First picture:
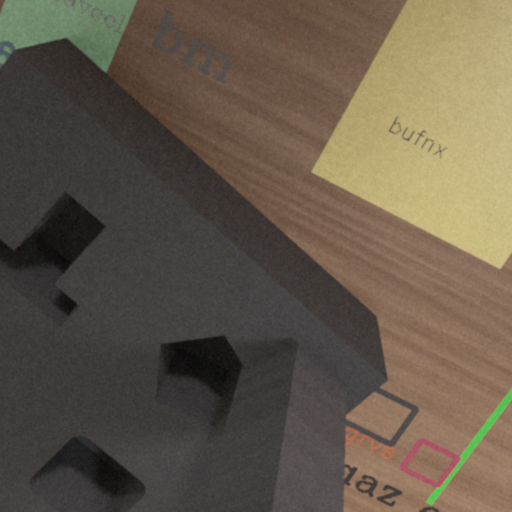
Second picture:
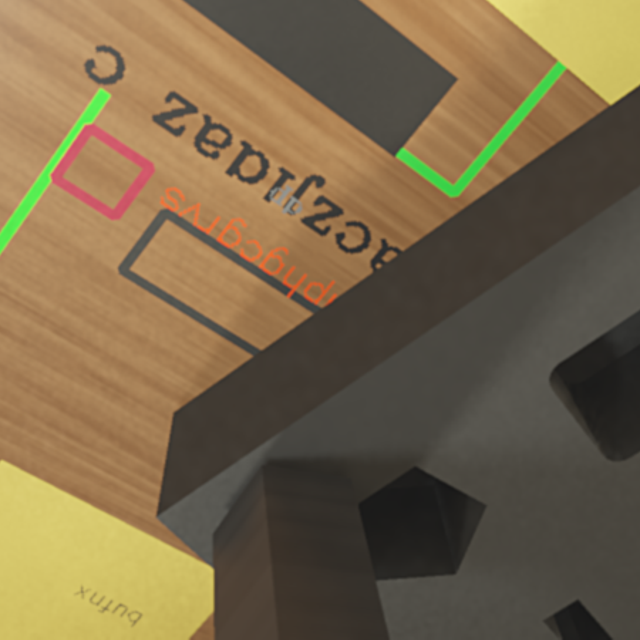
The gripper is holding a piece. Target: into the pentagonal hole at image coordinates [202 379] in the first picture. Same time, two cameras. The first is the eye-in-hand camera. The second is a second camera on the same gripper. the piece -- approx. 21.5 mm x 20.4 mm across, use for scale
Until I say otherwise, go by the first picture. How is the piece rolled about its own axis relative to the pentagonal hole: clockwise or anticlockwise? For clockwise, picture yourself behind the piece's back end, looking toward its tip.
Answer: anticlockwise
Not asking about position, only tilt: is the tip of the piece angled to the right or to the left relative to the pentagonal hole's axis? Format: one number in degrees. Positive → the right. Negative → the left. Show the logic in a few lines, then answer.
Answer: Tip at (292,387)
20 mm back along its center line: (282,455)
If it were straight, that would be at (288,452)
The difference has a component of 5.5 px to the left
At about 5.66 px/mm, that's 5.5 / 5.66 = 1.0 mm
Its back end leans asin(1.0 / 20) = 3° that way, so its tip points to the right
Answer: 3
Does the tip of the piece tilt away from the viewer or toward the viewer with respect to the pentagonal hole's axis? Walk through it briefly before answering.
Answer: If it were straight, the piece would be seen about 33° from end-on
It's seen about 36° from end-on
Its back end leans 36 - 33 = 3° away from the viewer, so its tip points toward the viewer
Answer: toward
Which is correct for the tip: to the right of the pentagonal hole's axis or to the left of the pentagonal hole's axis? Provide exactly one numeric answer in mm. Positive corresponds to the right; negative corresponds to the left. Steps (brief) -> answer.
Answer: Tip at (292,387), pentagonal hole at (202,379)
Gap along the axis ≈ 0.8 mm
Pushed straight in, it lands at (292,385)
Its miss has a component of 90.1 px to the right
Scale that way ≈ 4.81 px/mm
Offset = 90.1 / 4.81 = 18.7 mm
Answer: 18.7
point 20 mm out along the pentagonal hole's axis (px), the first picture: (184,441)
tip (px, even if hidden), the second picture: (290,520)
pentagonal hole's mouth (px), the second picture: (413,529)
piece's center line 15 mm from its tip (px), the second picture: (299,591)
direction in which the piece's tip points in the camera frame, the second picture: [-0.17, -0.37, 0.91]
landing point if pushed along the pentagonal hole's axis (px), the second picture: (290,516)
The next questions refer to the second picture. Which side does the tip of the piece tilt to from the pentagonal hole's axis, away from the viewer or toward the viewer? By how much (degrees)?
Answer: 1 degree away
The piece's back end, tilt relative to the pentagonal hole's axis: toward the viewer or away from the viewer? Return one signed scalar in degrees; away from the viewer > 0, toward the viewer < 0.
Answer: -1
